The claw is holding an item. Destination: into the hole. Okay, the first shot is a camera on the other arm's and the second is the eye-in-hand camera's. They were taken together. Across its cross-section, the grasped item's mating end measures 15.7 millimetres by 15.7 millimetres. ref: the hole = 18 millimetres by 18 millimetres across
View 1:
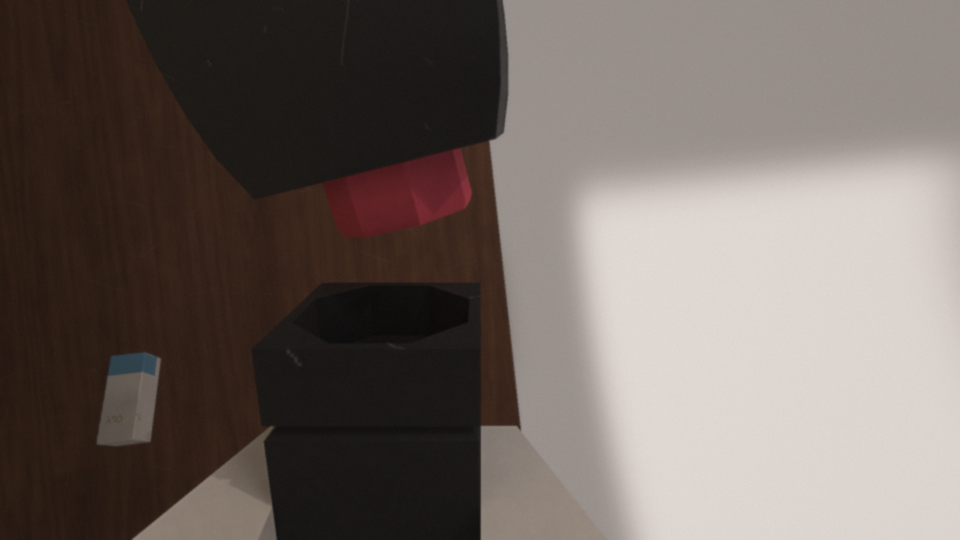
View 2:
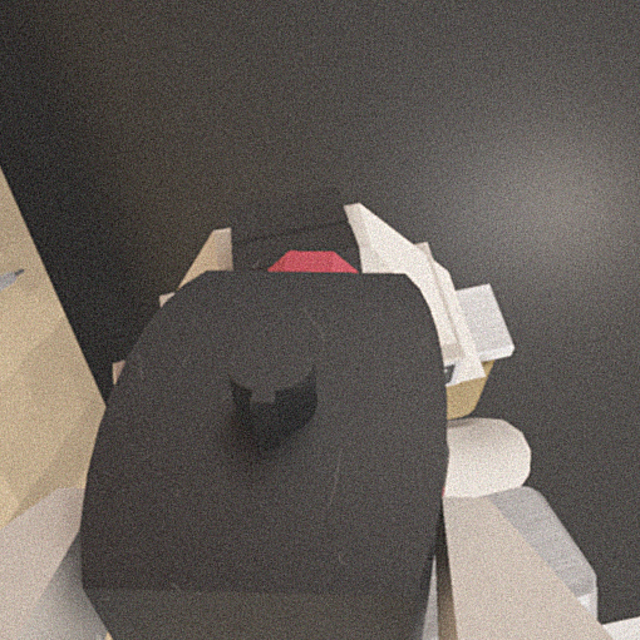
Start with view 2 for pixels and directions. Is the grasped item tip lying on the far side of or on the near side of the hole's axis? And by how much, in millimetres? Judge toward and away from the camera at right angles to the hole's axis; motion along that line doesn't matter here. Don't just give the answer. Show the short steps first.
View 2: tip at (314, 292), hole at (307, 309)
View 1: tip at (408, 217), hole at (386, 309)
Let g be the gap along the axis, d the offset away from view 2's camera, and s the offset to the right in view 2
s ≈ 1.7 mm
In view 2 it looks -2.1 mm out along the axis: 0.61 g + 0.8 d - 0.01 s = -2.1
In view 1 it looks 11.1 mm out along the axis: 0.94 g - 0.33 d - 0.06 s = 11.1
Solving: g = 8.7 mm, d = -9.2 mm
Answer: 9.2 mm to the near side
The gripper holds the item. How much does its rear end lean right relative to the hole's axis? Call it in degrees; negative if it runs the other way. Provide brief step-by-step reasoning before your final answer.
Tip at (314, 292)
30 mm back along its center line: (289, 456)
If it were straight, that would be at (352, 445)
The difference has a component of 64.5 px left
At about 9.0 px/mm, that's 64.5 / 9.0 = 7.2 mm
Its rear end leans asin(7.2 / 30) = 14° that way, so its tip points right
Answer: -14
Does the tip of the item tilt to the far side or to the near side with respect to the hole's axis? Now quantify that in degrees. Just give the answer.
0°
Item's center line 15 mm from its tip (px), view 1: (372, 91)
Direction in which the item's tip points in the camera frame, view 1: [0.24, 0.93, 0.27]
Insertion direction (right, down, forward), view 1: [0.00, 0.96, 0.26]
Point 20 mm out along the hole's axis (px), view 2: (325, 390)
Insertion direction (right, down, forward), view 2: [-0.21, -0.58, 0.79]
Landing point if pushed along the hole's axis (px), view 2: (307, 262)
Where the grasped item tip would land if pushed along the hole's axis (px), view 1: (411, 284)
